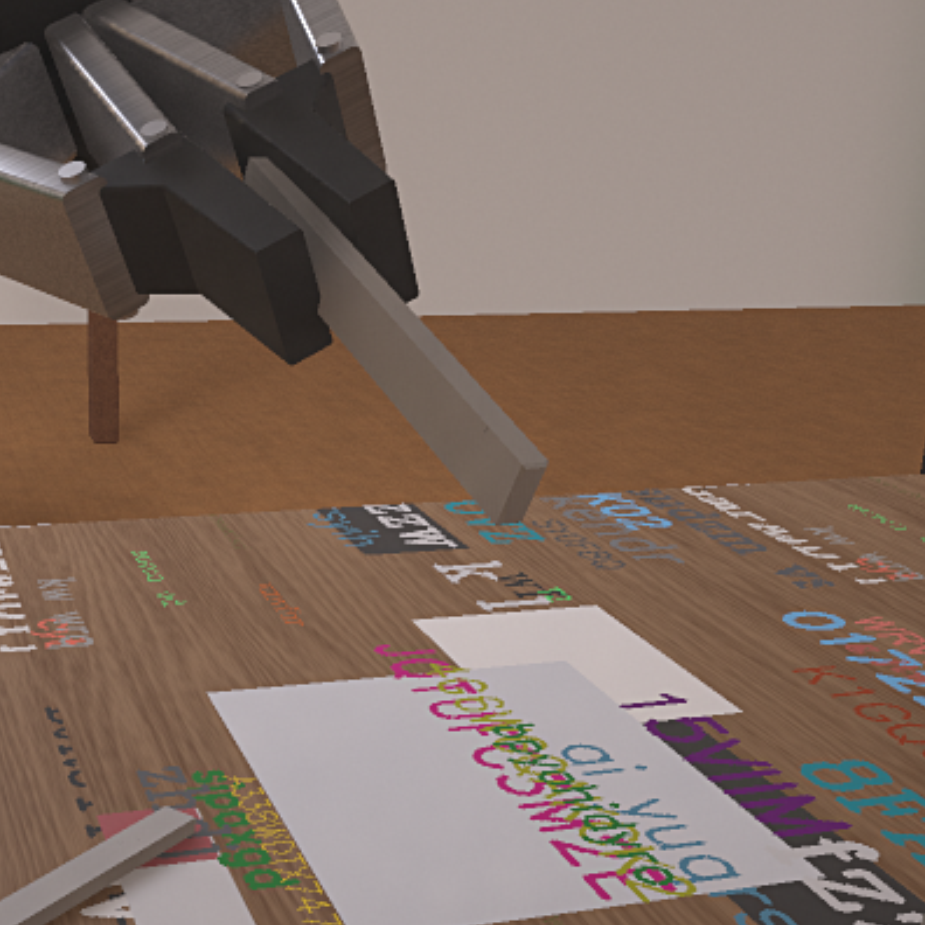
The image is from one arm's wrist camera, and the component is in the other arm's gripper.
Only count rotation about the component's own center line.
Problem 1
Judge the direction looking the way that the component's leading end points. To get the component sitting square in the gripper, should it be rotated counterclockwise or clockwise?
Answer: clockwise
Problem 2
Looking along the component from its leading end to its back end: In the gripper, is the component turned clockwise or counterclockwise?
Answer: clockwise
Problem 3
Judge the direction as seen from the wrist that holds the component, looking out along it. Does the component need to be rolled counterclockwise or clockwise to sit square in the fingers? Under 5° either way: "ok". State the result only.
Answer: clockwise
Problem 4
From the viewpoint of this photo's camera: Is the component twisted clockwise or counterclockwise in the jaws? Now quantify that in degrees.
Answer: 28° clockwise
